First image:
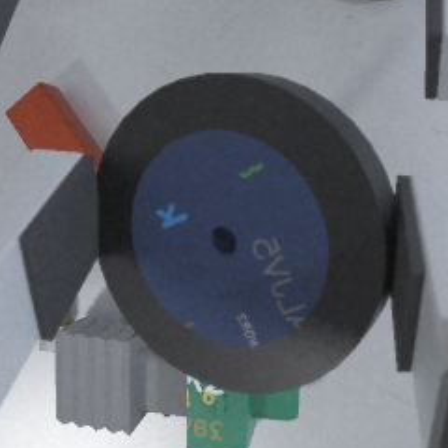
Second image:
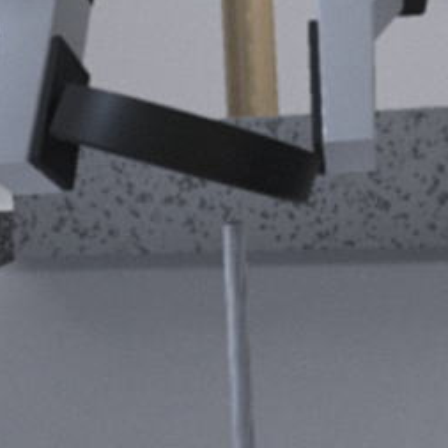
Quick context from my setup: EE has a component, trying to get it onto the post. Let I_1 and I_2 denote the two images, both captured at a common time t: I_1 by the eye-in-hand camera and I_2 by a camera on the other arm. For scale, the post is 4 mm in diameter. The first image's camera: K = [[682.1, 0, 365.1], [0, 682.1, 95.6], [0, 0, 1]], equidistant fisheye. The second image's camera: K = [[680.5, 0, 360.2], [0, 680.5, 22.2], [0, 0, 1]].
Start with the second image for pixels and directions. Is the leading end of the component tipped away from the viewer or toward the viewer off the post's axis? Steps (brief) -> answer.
If it were straight, the component would be seen about 83° from end-on
It's seen about 89° from end-on
Its tail end leans 89 - 83 = 6° away from the viewer, so its leading end points toward the viewer
=> Toward
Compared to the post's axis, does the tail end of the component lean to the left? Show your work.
Leading end at (182, 171)
10 mm back along its center line: (199, 119)
If it were straight, that would be at (180, 117)
The difference has a component of 19.0 px to the right
At about 5.44 px/mm, that's 19.0 / 5.44 = 3.5 mm
Its tail end leans asin(3.5 / 10) = 20° that way, so its leading end points to the left
=> No
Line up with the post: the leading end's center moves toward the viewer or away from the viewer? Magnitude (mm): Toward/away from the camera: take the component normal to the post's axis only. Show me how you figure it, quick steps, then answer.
Leading end at (182, 171), post at (233, 222)
Gap along the axis ≈ 10.0 mm
Pushed straight on, it lands at (184, 225)
Its miss has a component of 2.4 px away from the viewer
Scale that way ≈ 1.06 px/mm
Offset = 2.4 / 1.06 = 2.3 mm
=> Toward, 2.3 mm
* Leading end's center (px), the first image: (250, 227)
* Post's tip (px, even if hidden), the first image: (205, 216)
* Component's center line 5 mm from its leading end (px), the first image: (235, 235)
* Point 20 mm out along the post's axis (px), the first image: (179, 225)
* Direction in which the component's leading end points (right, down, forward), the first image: [0.28, -0.04, 0.96]
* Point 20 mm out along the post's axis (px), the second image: (228, 114)
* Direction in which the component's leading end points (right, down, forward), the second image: [-0.26, 0.93, -0.25]
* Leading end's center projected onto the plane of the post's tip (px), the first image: (257, 223)
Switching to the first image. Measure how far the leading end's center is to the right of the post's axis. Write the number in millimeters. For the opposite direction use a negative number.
+9.1
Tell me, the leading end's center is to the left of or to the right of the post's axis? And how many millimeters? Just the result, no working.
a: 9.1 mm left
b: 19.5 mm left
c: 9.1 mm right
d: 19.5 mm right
c
